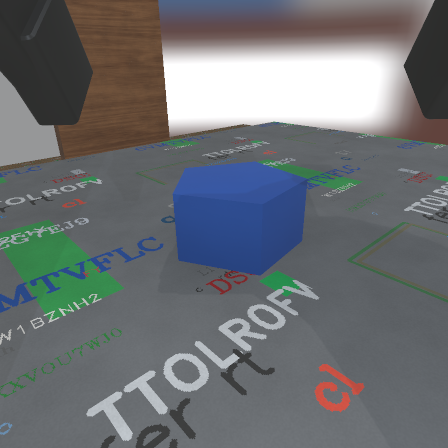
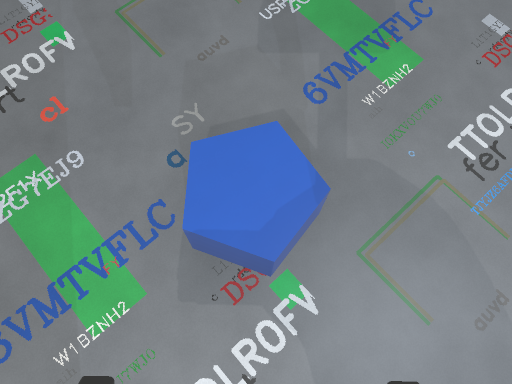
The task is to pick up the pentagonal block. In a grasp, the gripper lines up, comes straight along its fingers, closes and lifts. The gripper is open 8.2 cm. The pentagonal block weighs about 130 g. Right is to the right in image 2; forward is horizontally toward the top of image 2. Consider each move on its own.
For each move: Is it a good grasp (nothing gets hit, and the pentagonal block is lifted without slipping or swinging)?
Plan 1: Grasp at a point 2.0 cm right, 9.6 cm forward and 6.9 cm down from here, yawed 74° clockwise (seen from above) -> Yes
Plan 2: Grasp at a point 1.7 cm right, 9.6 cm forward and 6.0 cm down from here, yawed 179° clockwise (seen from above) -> No
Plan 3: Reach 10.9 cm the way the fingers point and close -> No
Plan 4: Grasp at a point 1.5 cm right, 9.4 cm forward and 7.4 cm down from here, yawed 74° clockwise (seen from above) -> Yes
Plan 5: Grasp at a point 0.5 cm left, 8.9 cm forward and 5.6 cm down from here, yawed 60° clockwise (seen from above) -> Yes
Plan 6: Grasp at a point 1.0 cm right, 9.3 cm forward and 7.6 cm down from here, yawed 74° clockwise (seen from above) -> Yes
